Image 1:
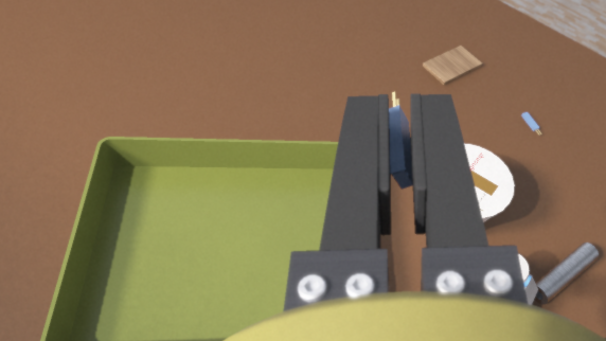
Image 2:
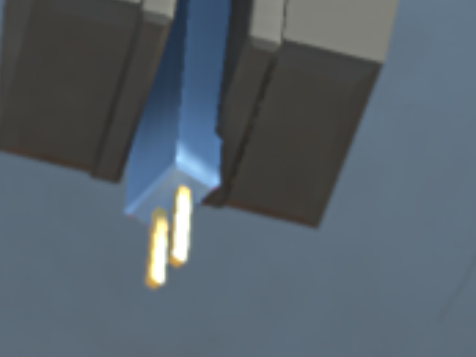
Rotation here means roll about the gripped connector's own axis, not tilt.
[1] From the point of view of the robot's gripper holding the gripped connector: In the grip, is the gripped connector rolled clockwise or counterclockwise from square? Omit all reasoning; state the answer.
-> Counterclockwise
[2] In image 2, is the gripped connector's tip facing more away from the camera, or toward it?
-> Toward
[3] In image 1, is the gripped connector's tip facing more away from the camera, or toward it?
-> Away
